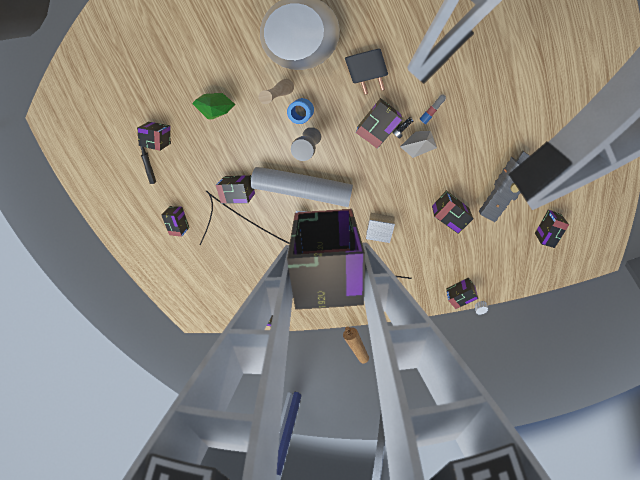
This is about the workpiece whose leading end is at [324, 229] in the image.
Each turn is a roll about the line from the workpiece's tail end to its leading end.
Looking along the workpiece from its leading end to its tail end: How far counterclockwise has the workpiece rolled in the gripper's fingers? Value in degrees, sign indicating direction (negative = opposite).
+1
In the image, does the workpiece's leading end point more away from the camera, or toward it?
toward
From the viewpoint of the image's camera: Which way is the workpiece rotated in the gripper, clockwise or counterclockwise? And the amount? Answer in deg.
counterclockwise, 1°
